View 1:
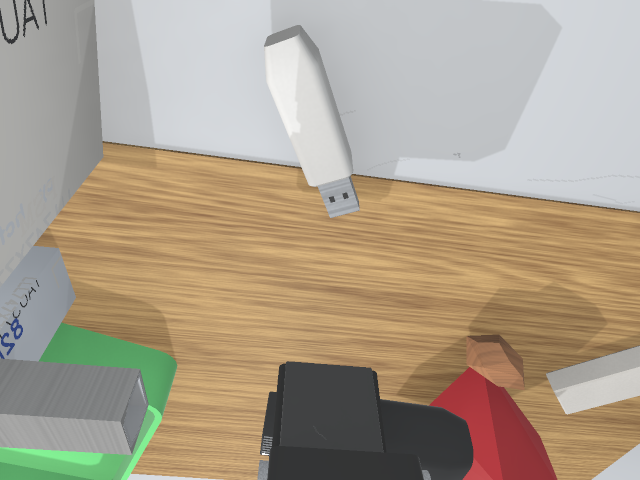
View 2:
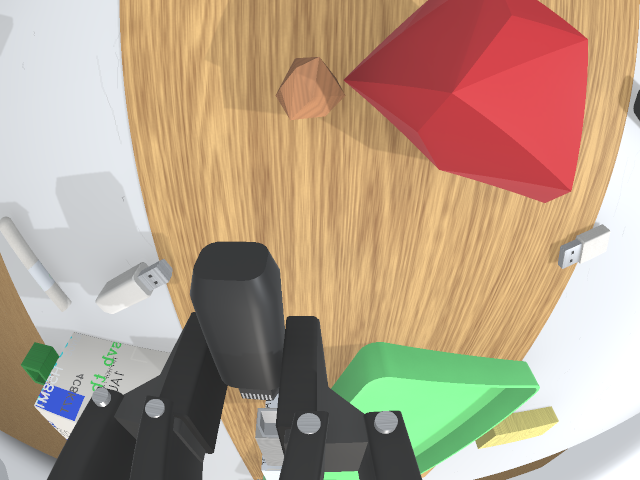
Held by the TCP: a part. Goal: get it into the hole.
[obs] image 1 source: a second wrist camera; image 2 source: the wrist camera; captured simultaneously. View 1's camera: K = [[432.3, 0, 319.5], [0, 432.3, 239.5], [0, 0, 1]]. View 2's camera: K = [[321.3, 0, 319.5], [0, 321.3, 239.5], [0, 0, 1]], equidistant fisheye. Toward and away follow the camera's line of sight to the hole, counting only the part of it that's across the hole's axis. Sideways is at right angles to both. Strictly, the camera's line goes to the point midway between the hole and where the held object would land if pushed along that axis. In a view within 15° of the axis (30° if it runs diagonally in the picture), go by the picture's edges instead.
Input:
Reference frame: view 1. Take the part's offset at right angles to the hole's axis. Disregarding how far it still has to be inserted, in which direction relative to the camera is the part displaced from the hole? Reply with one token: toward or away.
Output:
toward
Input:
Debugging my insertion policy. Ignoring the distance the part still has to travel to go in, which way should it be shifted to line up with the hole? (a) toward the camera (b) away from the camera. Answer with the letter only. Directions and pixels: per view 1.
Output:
b
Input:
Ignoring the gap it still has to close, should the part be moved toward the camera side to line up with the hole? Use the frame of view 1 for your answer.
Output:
No
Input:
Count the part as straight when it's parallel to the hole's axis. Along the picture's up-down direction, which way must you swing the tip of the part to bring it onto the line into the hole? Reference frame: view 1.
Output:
Downward
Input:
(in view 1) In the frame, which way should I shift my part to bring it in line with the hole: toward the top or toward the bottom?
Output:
top
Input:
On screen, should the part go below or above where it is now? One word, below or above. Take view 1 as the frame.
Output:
above
